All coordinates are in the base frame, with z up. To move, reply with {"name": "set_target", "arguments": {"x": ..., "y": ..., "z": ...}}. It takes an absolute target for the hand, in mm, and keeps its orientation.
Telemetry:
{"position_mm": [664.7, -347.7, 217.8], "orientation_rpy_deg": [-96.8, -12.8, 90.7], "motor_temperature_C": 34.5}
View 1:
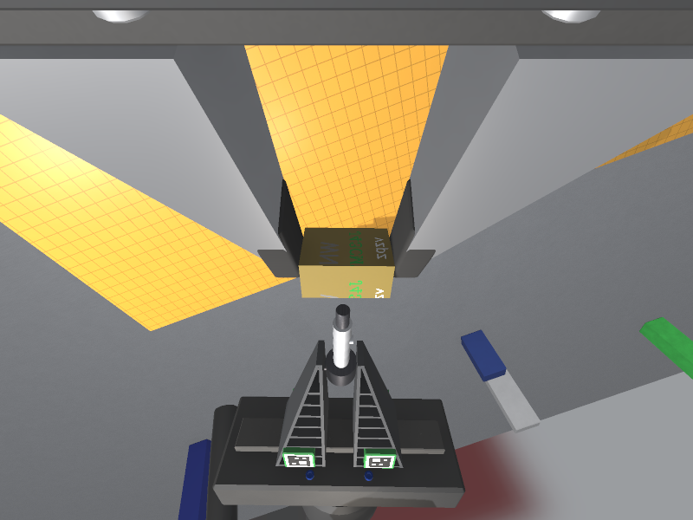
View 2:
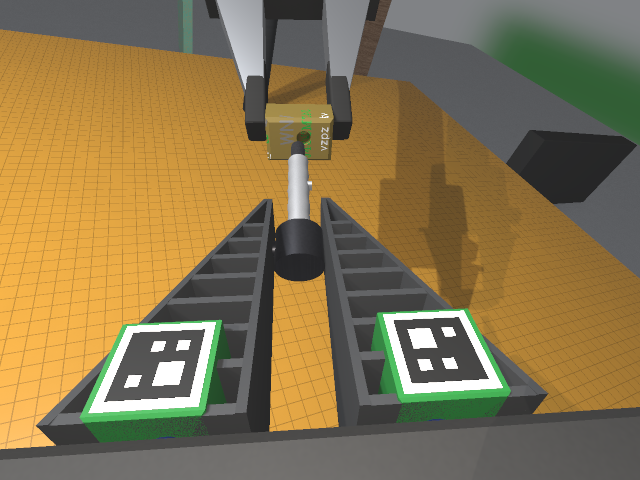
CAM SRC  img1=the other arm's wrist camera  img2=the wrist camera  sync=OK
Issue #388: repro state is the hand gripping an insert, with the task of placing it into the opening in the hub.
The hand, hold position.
{"name": "set_target", "arguments": {"x": 664.7, "y": -347.7, "z": 217.8}}
